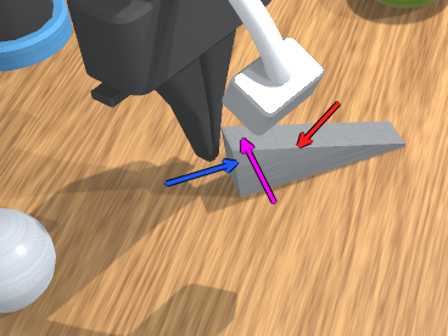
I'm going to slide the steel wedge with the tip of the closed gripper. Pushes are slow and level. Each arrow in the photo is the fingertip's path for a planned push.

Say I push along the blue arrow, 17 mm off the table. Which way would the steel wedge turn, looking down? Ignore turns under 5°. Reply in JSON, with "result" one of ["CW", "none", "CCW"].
{"result": "none"}

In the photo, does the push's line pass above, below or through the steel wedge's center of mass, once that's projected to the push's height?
Through it

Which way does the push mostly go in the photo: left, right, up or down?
right

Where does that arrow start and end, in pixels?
From (167, 183) to (235, 163)
